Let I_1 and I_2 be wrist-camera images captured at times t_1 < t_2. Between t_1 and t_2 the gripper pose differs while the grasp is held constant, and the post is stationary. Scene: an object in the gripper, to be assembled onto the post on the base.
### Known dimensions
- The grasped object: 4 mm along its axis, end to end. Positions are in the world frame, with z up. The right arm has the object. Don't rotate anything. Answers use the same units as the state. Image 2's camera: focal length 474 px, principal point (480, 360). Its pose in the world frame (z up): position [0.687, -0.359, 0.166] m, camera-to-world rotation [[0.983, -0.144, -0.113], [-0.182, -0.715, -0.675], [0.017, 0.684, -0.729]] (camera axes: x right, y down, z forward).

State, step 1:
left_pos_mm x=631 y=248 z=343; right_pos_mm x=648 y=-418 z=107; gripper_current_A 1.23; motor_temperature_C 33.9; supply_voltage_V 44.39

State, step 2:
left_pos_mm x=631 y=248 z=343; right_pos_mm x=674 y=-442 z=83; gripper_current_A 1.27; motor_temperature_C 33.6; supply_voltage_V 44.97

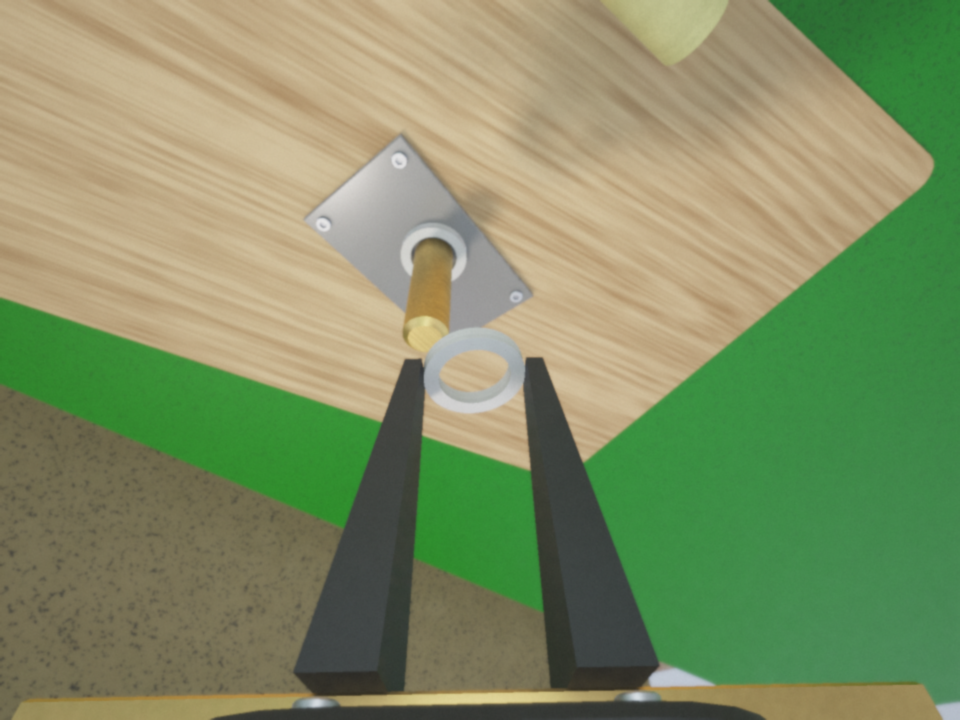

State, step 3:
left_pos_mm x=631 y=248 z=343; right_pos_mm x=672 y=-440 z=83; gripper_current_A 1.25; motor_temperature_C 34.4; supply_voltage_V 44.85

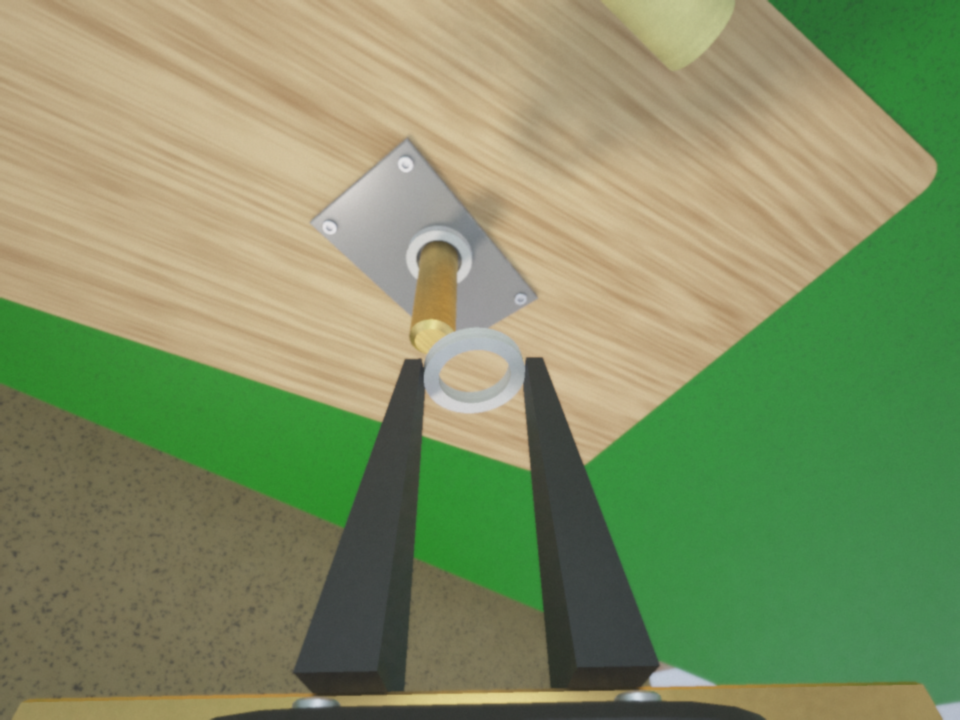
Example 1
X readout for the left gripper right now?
631 mm

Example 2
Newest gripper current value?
1.25 A
